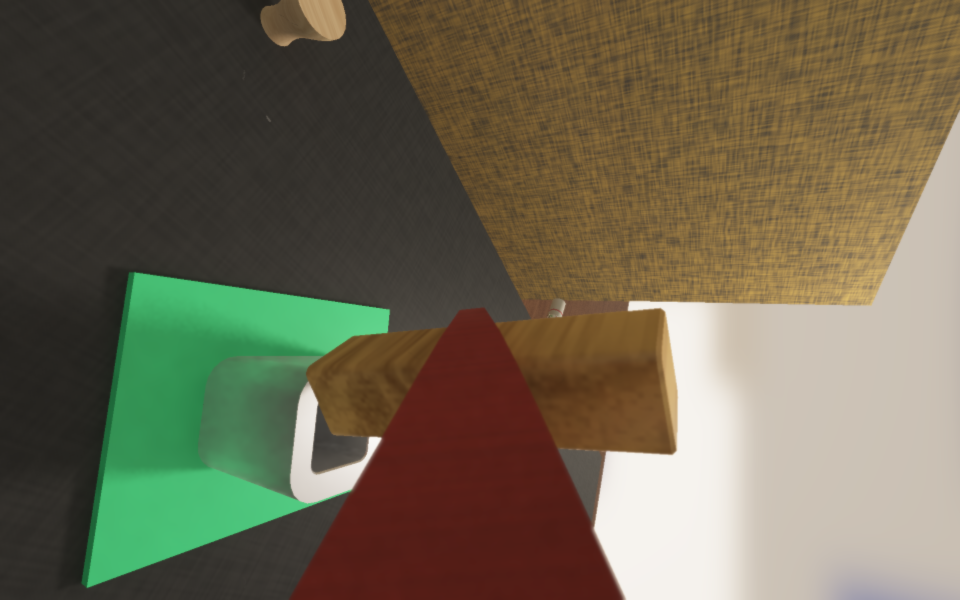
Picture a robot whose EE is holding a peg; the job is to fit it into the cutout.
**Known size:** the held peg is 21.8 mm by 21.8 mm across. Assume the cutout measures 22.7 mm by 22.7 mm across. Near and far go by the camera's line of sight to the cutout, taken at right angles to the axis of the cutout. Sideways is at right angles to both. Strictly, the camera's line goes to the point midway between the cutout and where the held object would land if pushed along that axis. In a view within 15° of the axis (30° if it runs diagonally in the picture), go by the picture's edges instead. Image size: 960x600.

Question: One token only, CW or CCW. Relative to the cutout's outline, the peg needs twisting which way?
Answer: CW
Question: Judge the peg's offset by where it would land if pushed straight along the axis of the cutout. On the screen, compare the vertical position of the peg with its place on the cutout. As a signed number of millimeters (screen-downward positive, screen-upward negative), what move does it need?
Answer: +13.2 mm
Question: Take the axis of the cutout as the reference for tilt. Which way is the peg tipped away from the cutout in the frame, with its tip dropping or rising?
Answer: dropping
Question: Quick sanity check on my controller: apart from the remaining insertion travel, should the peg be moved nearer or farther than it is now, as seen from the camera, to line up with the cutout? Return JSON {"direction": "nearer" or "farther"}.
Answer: {"direction": "farther"}
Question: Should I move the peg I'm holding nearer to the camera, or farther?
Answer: I should move it farther.
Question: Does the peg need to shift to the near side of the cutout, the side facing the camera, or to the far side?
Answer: far
